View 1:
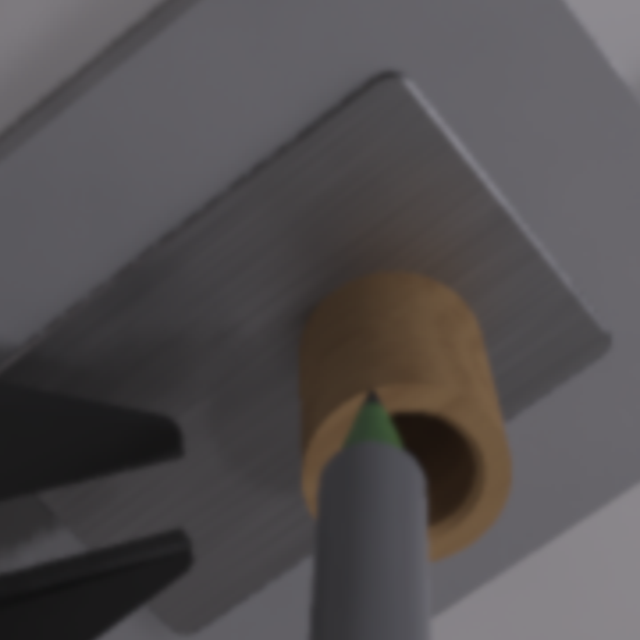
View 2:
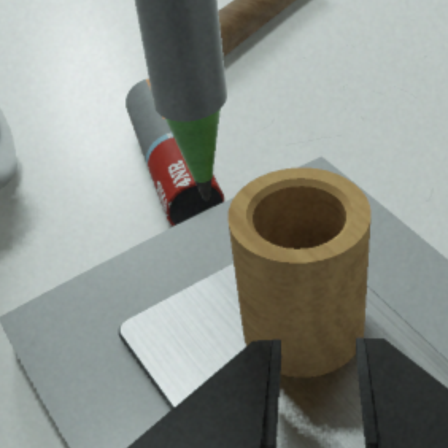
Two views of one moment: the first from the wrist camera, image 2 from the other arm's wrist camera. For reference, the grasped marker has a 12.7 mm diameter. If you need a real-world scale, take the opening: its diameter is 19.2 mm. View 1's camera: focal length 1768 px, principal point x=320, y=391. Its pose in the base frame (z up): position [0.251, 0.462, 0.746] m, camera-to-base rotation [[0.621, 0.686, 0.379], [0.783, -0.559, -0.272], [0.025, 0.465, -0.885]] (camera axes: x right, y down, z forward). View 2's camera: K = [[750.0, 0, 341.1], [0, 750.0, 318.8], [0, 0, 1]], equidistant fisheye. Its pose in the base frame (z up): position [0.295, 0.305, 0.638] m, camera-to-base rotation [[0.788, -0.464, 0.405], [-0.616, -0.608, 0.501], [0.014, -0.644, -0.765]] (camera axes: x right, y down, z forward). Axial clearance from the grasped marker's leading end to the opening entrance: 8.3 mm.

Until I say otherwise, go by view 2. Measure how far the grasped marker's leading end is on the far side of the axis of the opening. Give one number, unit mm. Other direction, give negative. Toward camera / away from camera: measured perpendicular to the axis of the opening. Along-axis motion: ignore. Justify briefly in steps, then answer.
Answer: View 2: leading end at x=206, y=198, opening at x=299, y=211
View 1: leading end at x=372, y=394, opening at x=407, y=477
Let g be the gap along the axis, d the offset away from view 2's camera, and s the offset to the right in view 2
s ≈ -18.0 mm
In view 2 it looks 3.3 mm out along the axis: 0.75 g + 0.66 d + 0.05 s = 3.3
In view 1 it looks -3.1 mm across the axis (right is positive): 1.0 d + 0.01 s = -3.1
Solving: g = 8.2 mm, d = -2.9 mm
So: -2.9
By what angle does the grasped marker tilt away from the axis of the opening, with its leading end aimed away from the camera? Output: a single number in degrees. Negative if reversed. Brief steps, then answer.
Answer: Leading end at x=206, y=198
30 mm back along its center line: x=186, y=69
If it were straight, that would be at x=188, y=63
The difference has a component of 4.9 px towards the camera
At about 2.99 px/mm, that's 4.9 / 2.99 = 1.6 mm
Its rear end leans asin(1.6 / 30) = 3° that way, so its leading end points away from the camera
So: 3
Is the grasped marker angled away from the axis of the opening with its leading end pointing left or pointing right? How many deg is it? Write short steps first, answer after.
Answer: Leading end at x=206, y=198
30 mm back along its center line: x=186, y=69
If it were straight, that would be at x=188, y=63
The difference has a component of 2.2 px left
At about 6.01 px/mm, that's 2.2 / 6.01 = 0.4 mm
Its rear end leans asin(0.4 / 30) = 1° that way, so its leading end points right
So: right, 1 deg
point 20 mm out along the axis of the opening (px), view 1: x=418, y=556
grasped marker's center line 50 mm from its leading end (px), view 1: x=370, y=616
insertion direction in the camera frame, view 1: [-0.03, -0.47, 0.88]
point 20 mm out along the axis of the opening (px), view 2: x=296, y=131
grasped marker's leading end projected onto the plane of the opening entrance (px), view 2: x=211, y=229
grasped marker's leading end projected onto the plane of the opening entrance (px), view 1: x=369, y=365
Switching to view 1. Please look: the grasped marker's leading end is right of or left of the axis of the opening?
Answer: left
